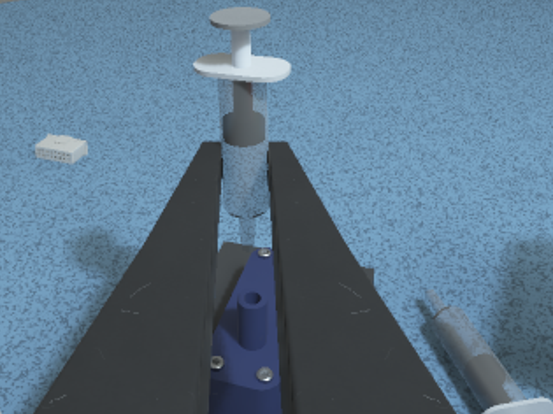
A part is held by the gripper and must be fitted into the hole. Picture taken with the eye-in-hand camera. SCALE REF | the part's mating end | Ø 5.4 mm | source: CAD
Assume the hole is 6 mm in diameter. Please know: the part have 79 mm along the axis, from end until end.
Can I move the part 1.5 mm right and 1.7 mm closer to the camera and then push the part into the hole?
Not yet. That move goes the wrong way. Shift the part 1.5 mm right and 1.7 mm farther from the camera. Then slide it straight in.

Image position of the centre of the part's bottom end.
(248, 248)

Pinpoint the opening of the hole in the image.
(252, 298)

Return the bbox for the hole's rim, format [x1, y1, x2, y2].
[243, 292, 261, 304]

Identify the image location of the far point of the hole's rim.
(252, 292)

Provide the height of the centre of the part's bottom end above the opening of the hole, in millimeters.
21.1

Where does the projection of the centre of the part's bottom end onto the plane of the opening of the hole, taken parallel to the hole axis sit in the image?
(247, 301)
